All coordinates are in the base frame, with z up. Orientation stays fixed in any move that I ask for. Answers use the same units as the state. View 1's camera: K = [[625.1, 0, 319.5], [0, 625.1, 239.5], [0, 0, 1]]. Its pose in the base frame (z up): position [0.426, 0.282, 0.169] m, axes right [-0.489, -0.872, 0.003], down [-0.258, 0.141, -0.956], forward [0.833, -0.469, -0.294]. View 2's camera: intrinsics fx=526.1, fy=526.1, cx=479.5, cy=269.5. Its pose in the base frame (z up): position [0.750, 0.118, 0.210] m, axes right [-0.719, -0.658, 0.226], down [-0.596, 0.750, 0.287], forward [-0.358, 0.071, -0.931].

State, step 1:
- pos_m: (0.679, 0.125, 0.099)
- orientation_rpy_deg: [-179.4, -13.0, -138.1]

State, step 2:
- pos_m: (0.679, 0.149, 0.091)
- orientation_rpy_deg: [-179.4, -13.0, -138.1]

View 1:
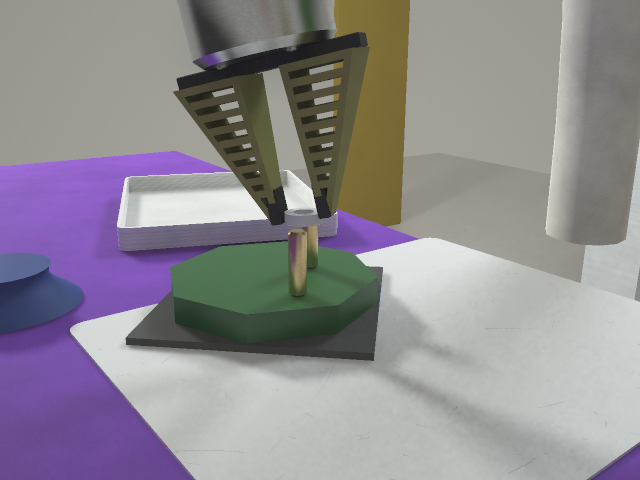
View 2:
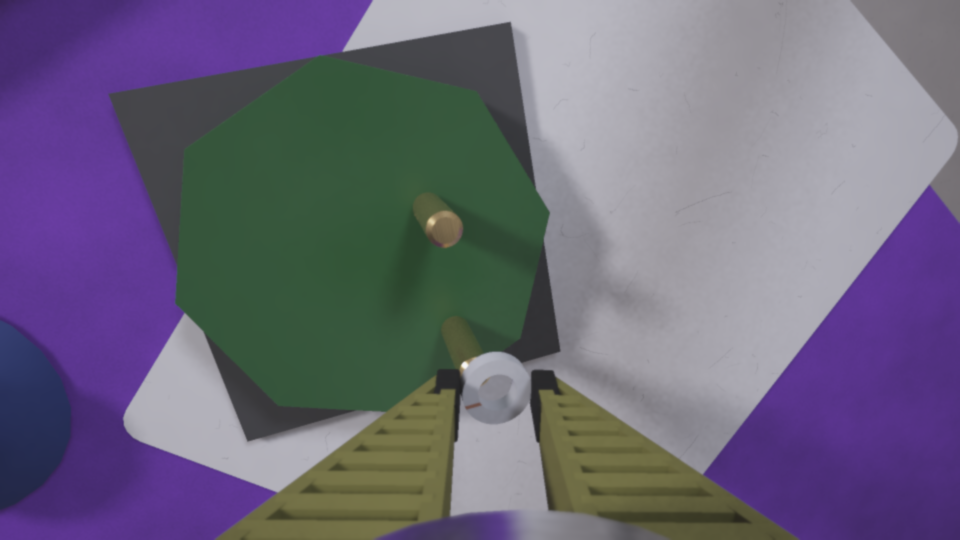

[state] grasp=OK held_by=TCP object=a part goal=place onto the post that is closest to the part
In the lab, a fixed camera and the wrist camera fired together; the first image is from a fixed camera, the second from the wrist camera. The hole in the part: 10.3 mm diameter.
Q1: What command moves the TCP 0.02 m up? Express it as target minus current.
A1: (0.000, 0.000, 0.020)
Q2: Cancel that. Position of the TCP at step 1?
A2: (0.679, 0.125, 0.099)
